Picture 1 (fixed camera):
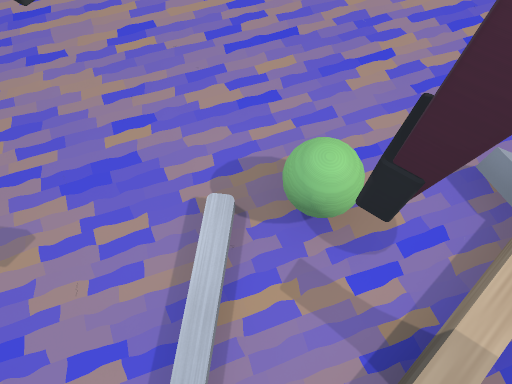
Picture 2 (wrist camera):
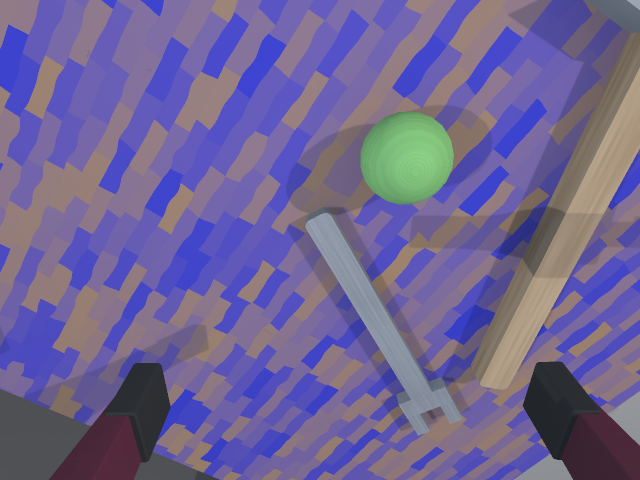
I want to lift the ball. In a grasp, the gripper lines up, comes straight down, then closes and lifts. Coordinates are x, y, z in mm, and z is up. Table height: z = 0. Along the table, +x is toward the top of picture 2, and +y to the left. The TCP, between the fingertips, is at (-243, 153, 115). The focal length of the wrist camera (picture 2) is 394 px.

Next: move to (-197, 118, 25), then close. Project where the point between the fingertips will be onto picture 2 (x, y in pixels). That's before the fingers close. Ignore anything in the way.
(413, 159)

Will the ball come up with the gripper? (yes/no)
yes

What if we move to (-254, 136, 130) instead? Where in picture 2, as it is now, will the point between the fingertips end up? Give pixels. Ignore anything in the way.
(410, 458)

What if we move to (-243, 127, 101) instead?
(424, 352)

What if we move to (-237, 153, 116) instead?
(349, 374)

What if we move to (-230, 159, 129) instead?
(328, 393)

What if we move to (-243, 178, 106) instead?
(267, 364)

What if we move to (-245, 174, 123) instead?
(273, 415)

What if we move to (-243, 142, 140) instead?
(402, 467)
